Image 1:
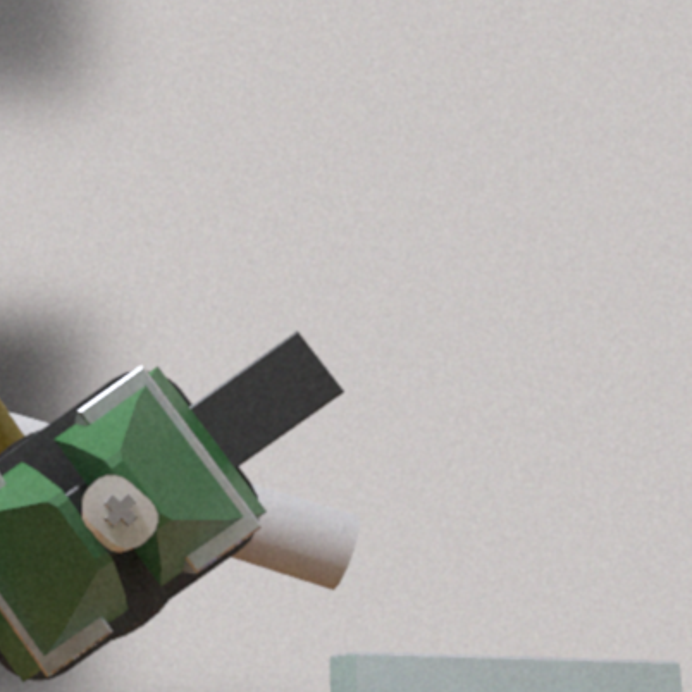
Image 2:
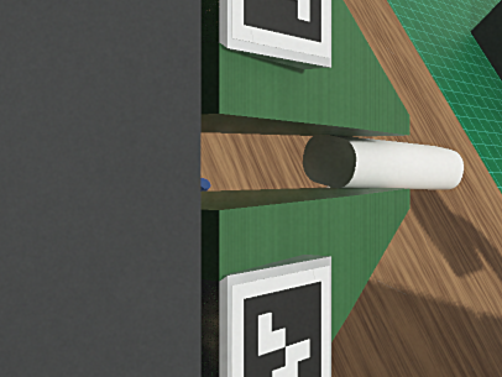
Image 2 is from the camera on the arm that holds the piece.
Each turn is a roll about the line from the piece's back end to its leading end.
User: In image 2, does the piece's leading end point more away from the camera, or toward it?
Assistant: away
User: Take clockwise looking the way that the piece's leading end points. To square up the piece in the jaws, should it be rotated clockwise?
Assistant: no
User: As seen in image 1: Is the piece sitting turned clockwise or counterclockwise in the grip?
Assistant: counterclockwise
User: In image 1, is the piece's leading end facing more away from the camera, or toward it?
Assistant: toward
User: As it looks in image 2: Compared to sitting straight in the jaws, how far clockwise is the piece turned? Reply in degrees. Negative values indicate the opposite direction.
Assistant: +11.9
